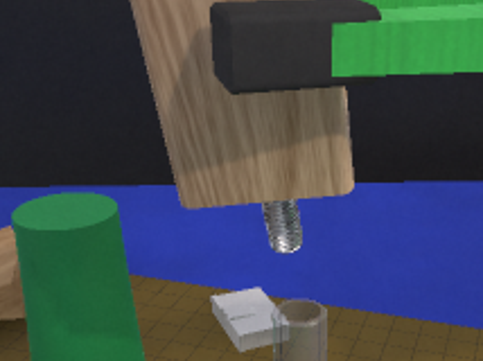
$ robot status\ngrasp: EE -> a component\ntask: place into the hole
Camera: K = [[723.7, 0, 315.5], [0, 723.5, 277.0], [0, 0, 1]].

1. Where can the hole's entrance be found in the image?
(299, 310)
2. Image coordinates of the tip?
(286, 242)
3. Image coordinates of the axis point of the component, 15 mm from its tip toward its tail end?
(274, 176)
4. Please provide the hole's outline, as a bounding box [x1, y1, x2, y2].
[279, 300, 320, 321]
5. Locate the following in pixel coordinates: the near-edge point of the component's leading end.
(287, 254)
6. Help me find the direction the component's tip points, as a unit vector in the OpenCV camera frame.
[0.10, 0.67, 0.74]
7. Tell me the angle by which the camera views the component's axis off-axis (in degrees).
46
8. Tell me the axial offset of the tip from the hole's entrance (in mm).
12
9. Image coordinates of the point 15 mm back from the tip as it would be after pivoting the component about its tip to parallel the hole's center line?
(284, 160)
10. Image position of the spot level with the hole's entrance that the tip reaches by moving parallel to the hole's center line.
(288, 302)
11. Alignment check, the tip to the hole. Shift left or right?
right
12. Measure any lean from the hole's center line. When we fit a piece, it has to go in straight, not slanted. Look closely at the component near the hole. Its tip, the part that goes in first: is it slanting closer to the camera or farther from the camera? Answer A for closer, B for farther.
B
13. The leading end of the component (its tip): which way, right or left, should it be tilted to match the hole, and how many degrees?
Left, 7°
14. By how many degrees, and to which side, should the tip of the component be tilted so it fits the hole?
7° to the left
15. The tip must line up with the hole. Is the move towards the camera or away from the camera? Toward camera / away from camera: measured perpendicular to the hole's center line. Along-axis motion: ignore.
towards
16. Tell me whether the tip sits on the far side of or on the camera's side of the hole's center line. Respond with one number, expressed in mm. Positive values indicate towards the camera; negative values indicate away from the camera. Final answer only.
-3
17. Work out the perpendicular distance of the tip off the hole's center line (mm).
4
